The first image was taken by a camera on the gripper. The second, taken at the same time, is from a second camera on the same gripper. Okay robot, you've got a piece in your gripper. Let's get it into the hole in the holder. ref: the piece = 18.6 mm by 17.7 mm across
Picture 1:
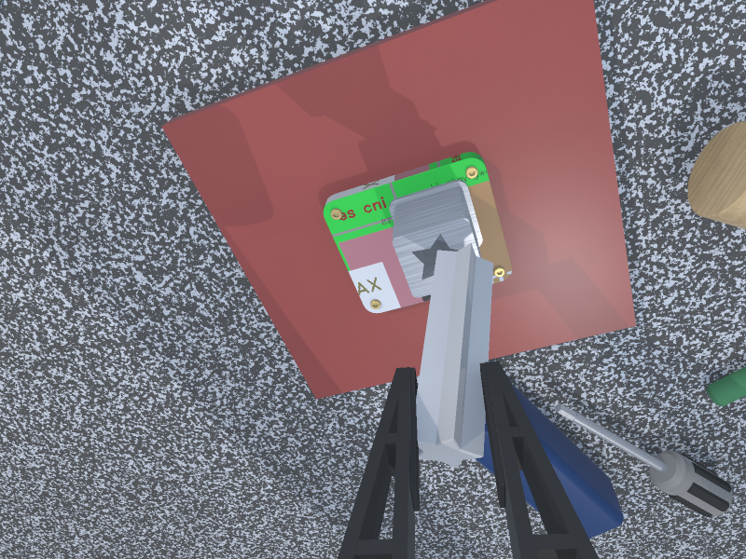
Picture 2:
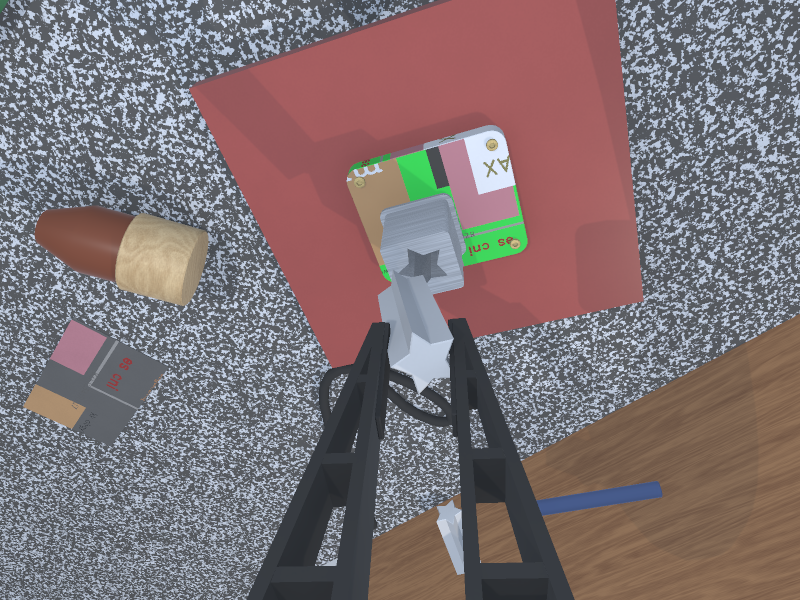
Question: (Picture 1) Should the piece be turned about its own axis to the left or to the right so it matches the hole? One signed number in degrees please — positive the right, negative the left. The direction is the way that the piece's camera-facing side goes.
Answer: -12
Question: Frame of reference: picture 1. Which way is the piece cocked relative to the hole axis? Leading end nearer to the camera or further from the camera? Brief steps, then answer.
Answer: Leading end at (462, 261)
50 mm back along its center line: (449, 398)
If it were straight, that would be at (479, 363)
The difference has a component of 39.9 px further from the camera
At about 2.85 px/mm, that's 39.9 / 2.85 = 14.0 mm
Its back end leans asin(14.0 / 50) = 16° that way, so its leading end points nearer to the camera
Answer: nearer
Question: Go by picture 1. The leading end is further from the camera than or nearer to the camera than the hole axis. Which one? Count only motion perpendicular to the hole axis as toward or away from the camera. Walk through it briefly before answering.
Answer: Picture 1: leading end at (462, 261), hole at (439, 259)
Picture 2: leading end at (403, 291), hole at (422, 267)
Let g be the gap along the axis, d the offset away from picture 1's camera, and s the offset to the right in picture 1
s ≈ 7.7 mm
In picture 1 it looks 1.3 mm out along the axis: 0.51 g + 0.86 d - 0.03 s = 1.3
In picture 2 it looks 9.2 mm out along the axis: 0.53 g - 0.84 d + 0.12 s = 9.2
Solving: g = 9.5 mm, d = -3.9 mm
Answer: nearer
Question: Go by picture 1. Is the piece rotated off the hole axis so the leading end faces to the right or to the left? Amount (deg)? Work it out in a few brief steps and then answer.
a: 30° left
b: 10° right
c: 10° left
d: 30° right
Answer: Leading end at (462, 261)
50 mm back along its center line: (449, 398)
If it were straight, that would be at (479, 363)
The difference has a component of 33.9 px to the left
At about 3.88 px/mm, that's 33.9 / 3.88 = 8.7 mm
Its back end leans asin(8.7 / 50) = 10° that way, so its leading end points to the right
Answer: b
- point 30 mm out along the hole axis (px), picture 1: (443, 309)
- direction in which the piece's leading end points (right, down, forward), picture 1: [0.17, -0.76, 0.63]
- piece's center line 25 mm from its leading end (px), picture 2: (410, 313)
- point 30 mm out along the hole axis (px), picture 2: (421, 314)
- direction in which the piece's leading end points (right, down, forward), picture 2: [-0.11, -0.31, 0.95]
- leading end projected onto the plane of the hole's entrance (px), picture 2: (404, 277)
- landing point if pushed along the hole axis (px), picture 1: (460, 247)
